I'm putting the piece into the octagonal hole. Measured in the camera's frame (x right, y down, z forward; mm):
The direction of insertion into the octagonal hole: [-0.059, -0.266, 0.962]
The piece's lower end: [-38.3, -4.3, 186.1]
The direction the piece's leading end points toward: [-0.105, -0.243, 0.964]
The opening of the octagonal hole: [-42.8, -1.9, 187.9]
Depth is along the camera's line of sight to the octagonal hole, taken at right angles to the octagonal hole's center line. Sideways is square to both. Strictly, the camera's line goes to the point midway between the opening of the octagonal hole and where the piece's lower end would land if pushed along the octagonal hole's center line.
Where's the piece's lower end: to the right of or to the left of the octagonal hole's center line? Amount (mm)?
Right, 2 mm

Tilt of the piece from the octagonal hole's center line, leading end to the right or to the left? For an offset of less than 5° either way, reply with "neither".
neither

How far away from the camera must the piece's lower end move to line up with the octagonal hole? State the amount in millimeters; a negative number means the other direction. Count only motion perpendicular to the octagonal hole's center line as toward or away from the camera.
5
